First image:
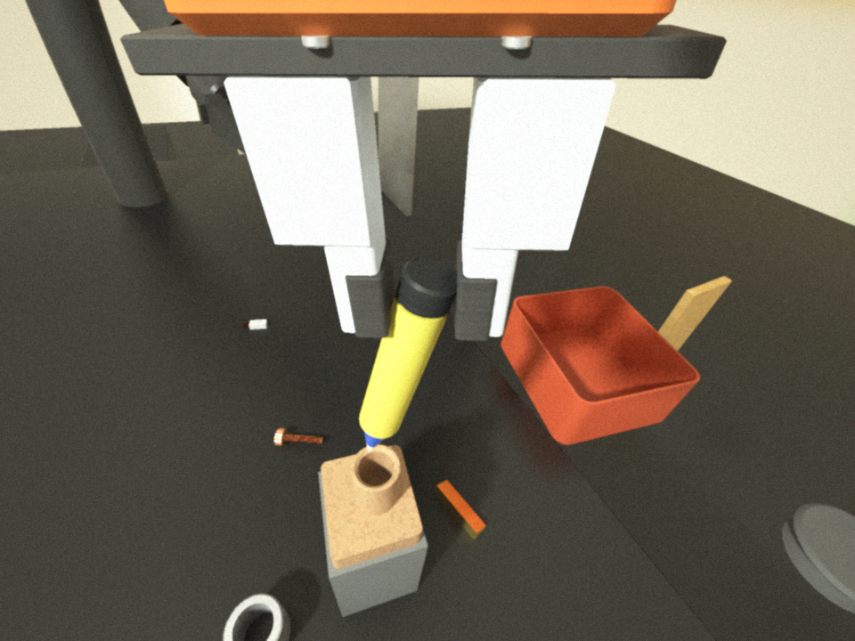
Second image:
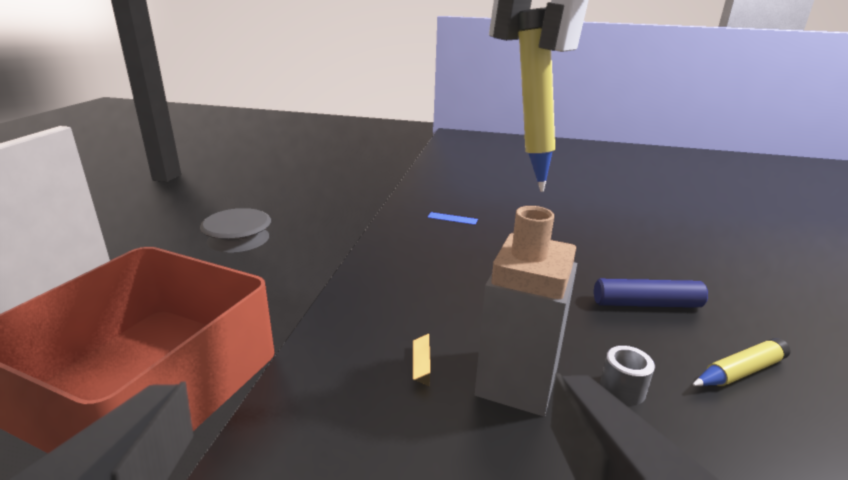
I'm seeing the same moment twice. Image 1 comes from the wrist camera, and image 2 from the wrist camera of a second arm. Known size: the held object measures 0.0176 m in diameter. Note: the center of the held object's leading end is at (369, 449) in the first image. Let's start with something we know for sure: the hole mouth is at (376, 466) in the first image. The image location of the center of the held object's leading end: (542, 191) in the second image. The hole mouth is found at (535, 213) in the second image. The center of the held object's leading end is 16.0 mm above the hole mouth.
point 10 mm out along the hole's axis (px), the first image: (375, 456)
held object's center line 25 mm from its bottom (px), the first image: (379, 420)
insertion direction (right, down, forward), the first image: [-0.08, 0.74, 0.67]
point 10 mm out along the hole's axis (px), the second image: (537, 198)
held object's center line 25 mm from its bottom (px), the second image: (540, 151)
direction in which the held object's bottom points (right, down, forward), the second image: [0.13, 0.93, 0.34]
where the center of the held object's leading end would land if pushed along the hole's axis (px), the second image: (538, 214)
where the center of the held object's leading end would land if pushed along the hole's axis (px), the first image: (370, 465)
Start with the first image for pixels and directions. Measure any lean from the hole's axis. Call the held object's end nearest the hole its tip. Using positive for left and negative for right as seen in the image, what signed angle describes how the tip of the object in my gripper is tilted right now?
11.2°
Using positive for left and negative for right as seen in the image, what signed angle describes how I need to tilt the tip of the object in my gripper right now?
-11.2°
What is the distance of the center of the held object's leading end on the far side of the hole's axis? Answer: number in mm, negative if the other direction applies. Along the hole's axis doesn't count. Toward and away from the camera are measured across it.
1.0
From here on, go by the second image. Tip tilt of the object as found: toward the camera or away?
As found, the tip is tilted 4.7° toward the camera.
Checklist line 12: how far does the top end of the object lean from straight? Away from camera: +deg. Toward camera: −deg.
4.7°
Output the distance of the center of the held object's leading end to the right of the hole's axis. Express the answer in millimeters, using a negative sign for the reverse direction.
2.4
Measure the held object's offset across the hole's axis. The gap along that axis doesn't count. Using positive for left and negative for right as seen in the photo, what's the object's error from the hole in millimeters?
-2.4 mm
